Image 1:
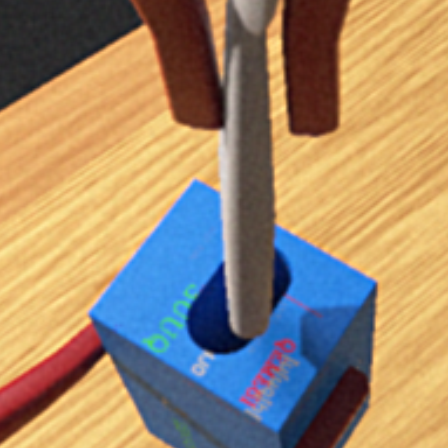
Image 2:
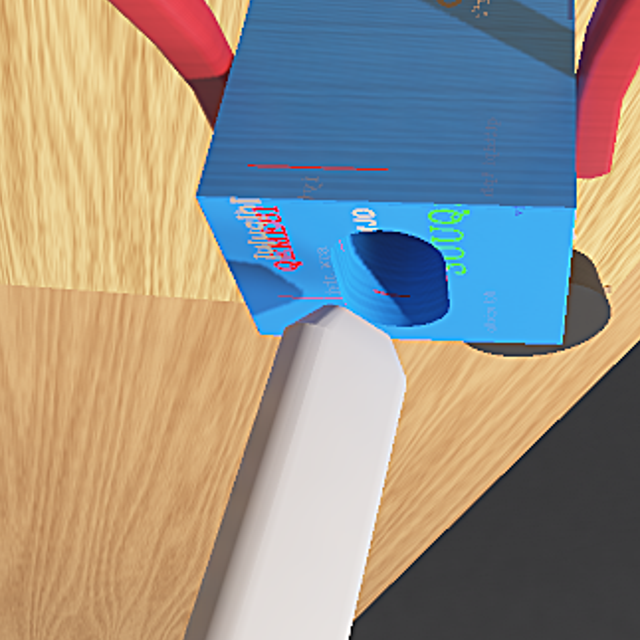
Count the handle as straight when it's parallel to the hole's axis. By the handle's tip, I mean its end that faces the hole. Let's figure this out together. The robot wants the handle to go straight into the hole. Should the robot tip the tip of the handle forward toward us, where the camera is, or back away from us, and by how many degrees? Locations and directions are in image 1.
Forward toward us, 6 degrees.

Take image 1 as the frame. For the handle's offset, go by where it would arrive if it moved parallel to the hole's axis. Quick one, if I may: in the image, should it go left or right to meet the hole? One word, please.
left

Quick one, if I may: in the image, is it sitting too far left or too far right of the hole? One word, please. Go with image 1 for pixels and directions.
right

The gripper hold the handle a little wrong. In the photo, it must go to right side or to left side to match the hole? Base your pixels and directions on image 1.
Left side

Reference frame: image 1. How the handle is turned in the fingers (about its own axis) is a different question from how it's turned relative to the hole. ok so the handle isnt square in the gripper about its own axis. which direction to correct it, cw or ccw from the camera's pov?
cw

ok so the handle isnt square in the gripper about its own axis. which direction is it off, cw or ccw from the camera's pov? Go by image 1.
ccw

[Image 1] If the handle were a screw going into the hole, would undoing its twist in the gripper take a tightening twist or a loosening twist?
It would take a tightening twist of 12 degrees.

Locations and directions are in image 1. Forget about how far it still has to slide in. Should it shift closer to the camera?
No

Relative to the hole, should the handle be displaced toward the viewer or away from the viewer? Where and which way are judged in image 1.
Away from the viewer

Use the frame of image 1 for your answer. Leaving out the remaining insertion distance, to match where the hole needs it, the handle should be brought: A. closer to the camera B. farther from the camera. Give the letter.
B

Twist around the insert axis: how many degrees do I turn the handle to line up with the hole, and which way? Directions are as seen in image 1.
40°, clockwise

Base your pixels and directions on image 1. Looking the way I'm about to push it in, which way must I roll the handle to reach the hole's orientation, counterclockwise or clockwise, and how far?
Clockwise, 40°.

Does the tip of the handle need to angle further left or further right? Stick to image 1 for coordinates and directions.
Further right
